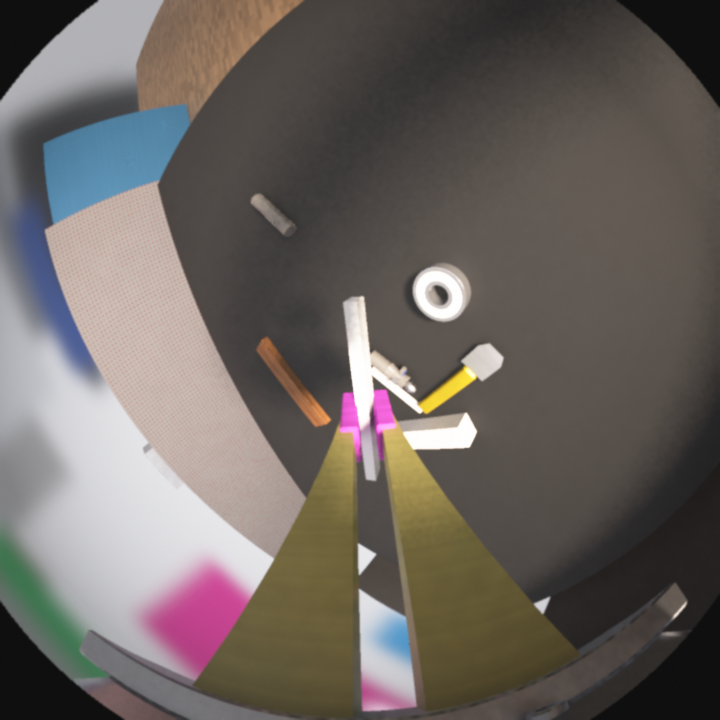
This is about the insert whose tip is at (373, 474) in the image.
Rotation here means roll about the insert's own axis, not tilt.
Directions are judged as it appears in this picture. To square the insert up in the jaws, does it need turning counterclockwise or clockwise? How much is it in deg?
counterclockwise, 17.9°
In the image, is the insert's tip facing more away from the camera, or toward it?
away
